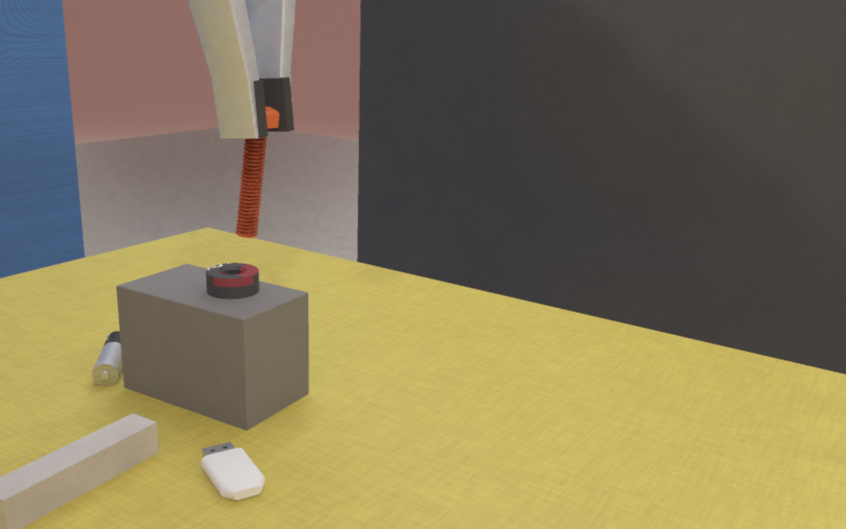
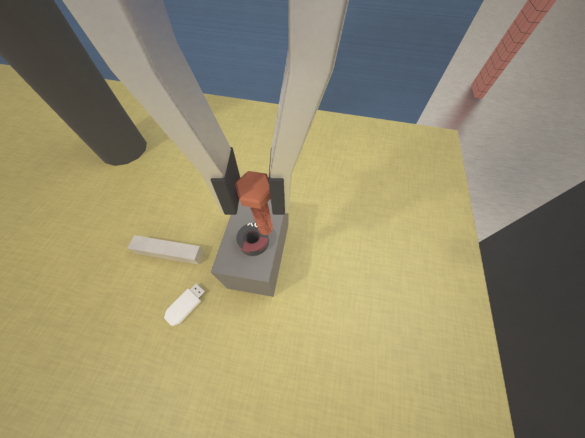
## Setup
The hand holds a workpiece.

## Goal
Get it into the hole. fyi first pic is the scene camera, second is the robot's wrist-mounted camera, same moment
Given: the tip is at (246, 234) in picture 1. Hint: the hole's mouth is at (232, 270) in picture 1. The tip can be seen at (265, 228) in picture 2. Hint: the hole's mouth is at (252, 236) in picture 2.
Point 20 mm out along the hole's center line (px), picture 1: (231, 234)
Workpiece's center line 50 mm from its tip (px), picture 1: (255, 144)
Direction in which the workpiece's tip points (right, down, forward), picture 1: [-0.16, 0.93, 0.33]
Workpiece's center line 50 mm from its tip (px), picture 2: (257, 201)
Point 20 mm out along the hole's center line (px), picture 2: (248, 225)
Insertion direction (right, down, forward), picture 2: [0.00, 0.50, 0.87]
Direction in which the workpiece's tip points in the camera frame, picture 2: [-0.01, 0.38, 0.93]
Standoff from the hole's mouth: 16.6 mm
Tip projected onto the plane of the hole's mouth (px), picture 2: (267, 237)
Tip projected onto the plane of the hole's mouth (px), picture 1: (247, 263)
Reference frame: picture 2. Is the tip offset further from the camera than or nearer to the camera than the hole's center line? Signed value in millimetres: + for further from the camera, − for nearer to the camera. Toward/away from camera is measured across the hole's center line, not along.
-4.8
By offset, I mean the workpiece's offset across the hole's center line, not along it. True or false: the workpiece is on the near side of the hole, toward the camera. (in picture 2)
True
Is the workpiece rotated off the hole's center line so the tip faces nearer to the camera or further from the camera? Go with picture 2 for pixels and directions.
Further
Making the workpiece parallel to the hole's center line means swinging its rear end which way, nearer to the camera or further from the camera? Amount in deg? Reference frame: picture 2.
Further, 7°
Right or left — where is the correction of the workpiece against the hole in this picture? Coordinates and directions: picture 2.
Left
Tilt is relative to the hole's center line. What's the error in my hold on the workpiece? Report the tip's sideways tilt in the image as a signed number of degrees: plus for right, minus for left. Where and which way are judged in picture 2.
2°
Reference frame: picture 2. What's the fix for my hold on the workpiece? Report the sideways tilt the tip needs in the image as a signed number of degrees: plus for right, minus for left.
-2°
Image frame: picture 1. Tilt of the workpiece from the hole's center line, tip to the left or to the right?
Left
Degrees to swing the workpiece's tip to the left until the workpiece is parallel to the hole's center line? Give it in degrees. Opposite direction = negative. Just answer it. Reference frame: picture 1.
-7
